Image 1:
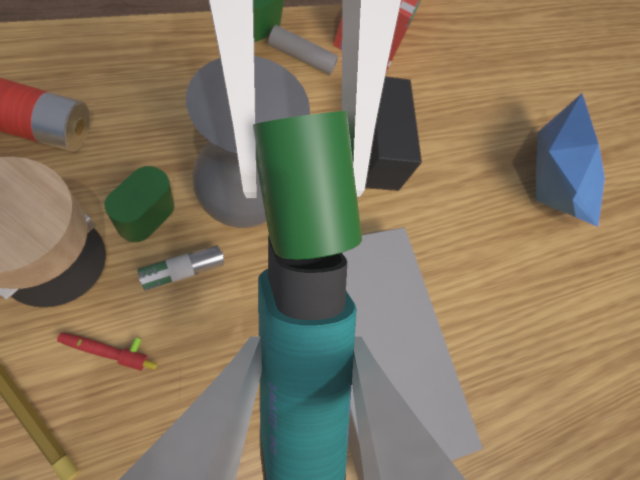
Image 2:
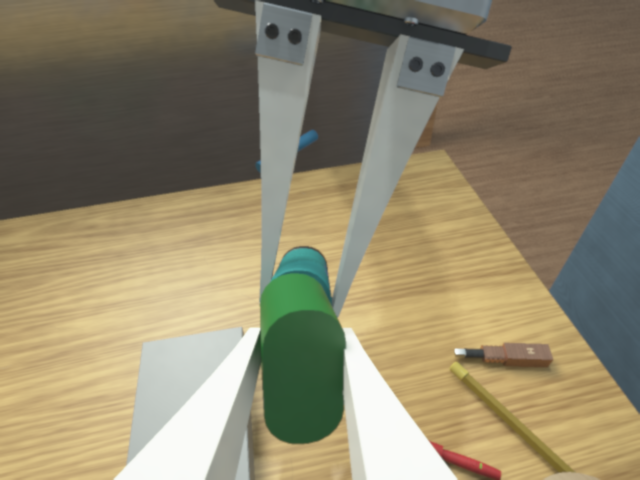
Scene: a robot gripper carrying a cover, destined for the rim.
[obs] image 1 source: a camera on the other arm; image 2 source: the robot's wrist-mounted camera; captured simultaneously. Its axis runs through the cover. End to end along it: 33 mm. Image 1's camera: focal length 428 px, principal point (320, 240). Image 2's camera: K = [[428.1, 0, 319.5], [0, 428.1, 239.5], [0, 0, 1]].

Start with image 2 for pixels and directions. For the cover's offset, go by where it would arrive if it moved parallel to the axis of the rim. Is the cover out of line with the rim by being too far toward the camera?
Yes
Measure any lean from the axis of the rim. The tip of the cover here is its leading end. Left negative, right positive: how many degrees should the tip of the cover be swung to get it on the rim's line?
9.5°
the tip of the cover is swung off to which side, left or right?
left
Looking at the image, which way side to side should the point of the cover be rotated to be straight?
Right
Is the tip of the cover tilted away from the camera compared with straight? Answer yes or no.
no
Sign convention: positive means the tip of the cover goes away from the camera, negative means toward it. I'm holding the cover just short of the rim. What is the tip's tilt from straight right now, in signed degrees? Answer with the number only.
-5.4
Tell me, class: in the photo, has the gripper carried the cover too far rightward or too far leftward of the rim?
It has carried it too far leftward.
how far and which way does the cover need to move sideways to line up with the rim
1.9 mm right
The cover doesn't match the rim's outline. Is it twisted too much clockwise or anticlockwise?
clockwise
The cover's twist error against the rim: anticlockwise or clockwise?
The twist error is clockwise.
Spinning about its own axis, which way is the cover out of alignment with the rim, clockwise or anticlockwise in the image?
It's out clockwise.
